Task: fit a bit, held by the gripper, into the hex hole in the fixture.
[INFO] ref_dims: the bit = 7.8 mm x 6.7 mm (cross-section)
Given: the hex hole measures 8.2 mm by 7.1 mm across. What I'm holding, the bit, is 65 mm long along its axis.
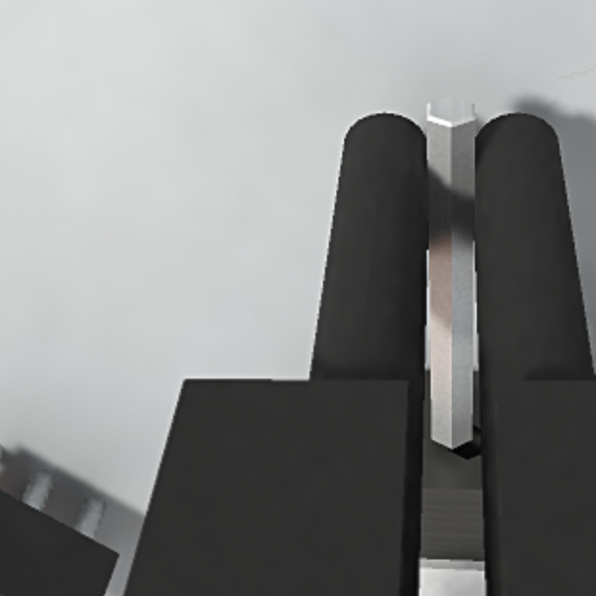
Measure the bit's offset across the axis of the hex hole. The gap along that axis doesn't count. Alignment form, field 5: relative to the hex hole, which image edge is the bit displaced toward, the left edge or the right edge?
Left edge
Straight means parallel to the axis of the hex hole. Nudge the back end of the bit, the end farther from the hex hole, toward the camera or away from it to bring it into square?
Away from it
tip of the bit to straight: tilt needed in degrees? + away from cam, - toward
-3°
